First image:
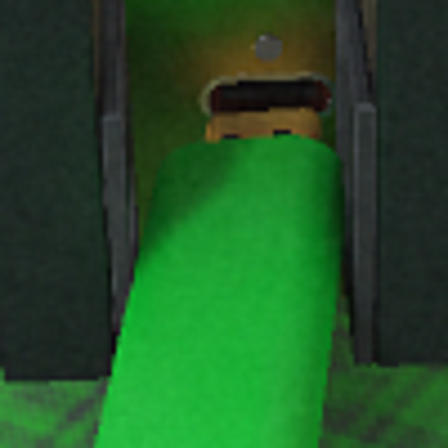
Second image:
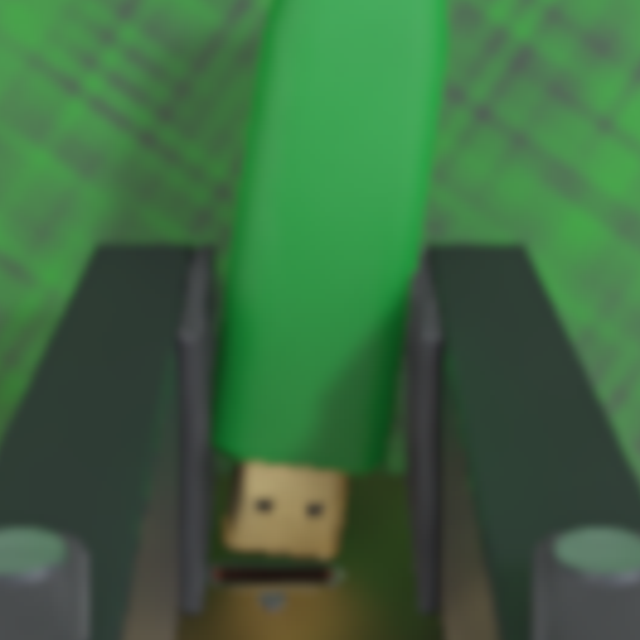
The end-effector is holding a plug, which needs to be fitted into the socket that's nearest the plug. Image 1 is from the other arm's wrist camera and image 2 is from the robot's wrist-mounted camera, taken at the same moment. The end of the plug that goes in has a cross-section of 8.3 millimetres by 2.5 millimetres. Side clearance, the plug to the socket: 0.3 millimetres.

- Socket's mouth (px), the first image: (269, 98)
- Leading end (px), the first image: (264, 123)
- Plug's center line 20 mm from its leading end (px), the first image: (233, 300)
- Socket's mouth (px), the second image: (273, 575)
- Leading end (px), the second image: (279, 547)
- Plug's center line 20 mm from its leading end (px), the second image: (321, 269)
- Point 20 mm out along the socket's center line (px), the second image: (273, 295)
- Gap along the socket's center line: 1.4 mm
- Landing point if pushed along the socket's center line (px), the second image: (279, 567)
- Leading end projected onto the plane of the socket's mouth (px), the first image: (263, 113)
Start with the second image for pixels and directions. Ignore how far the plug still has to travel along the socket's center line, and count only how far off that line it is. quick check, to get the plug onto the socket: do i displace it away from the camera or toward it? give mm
toward the camera, 1.2 mm
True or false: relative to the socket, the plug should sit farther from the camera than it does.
False
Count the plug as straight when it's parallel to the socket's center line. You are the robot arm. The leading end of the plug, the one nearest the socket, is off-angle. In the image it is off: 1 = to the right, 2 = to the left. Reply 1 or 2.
2
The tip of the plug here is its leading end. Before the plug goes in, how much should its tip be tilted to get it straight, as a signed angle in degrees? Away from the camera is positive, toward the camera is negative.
+3°
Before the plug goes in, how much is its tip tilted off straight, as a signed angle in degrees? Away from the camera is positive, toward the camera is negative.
-3°
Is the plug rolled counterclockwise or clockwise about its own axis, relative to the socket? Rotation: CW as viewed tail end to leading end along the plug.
Counterclockwise
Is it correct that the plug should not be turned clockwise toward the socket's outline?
No
